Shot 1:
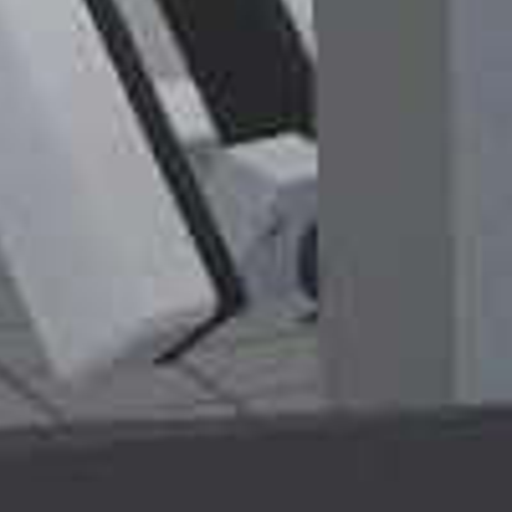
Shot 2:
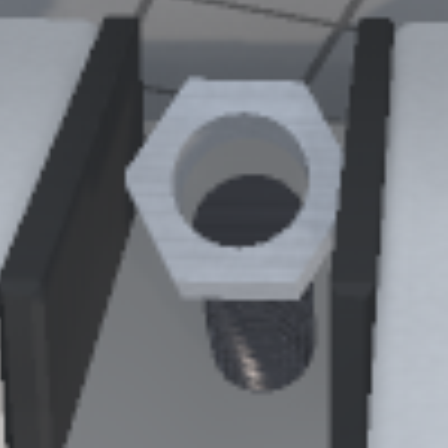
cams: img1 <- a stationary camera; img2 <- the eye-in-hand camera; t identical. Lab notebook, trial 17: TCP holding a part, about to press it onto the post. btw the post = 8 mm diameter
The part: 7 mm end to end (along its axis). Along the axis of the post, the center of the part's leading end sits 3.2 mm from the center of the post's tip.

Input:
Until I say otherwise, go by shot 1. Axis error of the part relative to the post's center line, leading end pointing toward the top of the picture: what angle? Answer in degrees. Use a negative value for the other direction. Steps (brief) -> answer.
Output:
Leading end at x=303, y=248
10 mm back along its center line: x=223, y=196
If it were straight, that would be at x=219, y=225
The difference has a component of 28.9 px toward the top of the picture
At about 12.44 px/mm, that's 28.9 / 12.44 = 2.3 mm
Its tail end leans asin(2.3 / 10) = 13° that way, so its leading end points toward the bottom of the picture
Final answer: -13
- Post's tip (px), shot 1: x=331, y=255
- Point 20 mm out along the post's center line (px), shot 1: x=165, y=210
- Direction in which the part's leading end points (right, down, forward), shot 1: [0.64, 0.37, -0.68]
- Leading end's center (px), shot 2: x=246, y=202
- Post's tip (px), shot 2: x=249, y=224
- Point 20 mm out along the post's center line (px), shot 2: x=230, y=76
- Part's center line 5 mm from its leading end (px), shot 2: x=242, y=185
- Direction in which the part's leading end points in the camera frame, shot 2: [-0.06, 0.37, 0.93]
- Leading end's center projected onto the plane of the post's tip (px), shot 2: x=249, y=223
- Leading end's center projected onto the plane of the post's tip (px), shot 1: x=331, y=256
